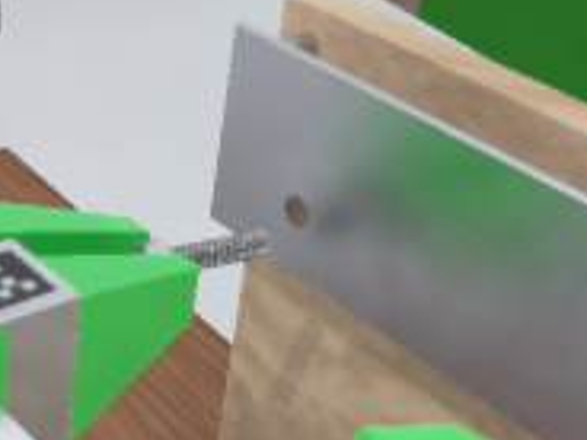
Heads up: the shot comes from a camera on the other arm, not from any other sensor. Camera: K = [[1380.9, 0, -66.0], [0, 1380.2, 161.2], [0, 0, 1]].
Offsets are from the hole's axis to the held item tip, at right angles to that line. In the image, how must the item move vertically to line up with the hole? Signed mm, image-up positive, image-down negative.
+3.2 mm

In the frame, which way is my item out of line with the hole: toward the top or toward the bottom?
bottom

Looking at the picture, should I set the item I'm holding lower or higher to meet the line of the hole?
higher

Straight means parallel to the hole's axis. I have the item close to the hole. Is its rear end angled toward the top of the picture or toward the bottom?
Top

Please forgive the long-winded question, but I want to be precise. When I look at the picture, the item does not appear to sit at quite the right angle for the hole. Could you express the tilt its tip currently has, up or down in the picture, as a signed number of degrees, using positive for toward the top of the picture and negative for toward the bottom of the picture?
-7°

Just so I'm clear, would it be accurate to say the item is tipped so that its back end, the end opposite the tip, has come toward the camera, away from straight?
No

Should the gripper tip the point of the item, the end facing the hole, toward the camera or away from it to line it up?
Away from it

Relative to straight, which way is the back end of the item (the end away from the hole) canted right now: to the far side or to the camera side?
Far side

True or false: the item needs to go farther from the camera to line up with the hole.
False
